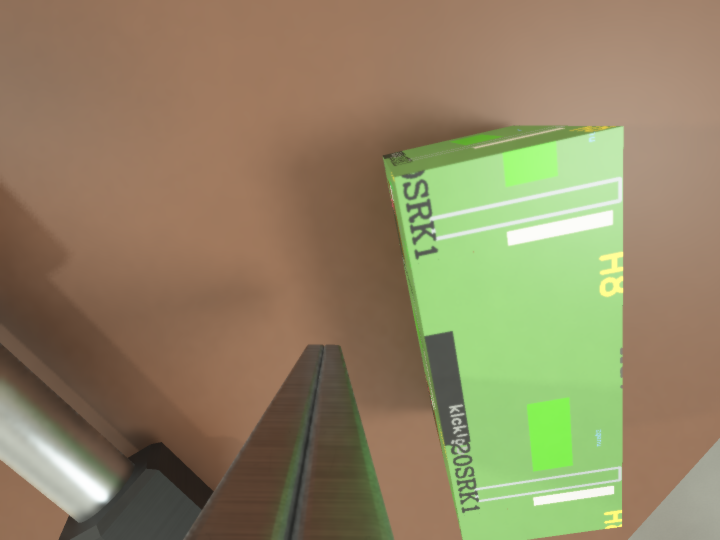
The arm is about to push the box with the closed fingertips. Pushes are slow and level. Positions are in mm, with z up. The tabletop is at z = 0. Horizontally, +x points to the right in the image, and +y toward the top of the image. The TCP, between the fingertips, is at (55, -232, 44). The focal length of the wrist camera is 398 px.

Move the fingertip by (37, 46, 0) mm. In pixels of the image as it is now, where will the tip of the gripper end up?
(484, 180)

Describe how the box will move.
It slides, and turns clockwise by about 25° (seen from above).

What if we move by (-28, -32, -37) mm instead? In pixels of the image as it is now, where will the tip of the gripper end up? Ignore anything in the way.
(262, 374)

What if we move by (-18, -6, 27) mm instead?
(227, 453)

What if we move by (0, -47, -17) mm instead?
(333, 447)

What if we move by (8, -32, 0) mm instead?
(356, 449)

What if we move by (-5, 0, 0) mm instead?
(307, 356)

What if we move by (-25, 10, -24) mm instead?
(251, 285)

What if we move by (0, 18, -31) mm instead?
(332, 254)
